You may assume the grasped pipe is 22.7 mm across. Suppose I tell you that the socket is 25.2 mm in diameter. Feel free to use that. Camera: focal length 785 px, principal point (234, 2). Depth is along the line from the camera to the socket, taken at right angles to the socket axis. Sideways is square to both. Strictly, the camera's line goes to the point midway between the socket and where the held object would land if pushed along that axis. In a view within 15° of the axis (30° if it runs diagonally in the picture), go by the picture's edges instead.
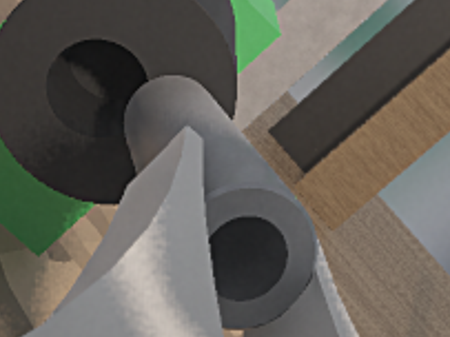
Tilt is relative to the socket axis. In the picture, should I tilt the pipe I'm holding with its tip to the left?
No
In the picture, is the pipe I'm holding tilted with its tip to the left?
Yes
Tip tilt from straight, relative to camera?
10° away from the camera.
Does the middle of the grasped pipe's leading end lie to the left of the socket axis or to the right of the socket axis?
right
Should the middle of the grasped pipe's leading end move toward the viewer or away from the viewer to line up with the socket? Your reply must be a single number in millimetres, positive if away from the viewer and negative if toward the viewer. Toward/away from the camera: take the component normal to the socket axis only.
-0.2
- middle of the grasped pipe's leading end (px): (170, 121)
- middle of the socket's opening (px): (97, 88)
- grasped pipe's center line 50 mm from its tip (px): (210, 193)
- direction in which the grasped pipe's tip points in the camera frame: [-0.22, -0.11, 0.97]
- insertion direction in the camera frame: [0.00, -0.22, 0.98]
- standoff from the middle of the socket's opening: 4.3 mm
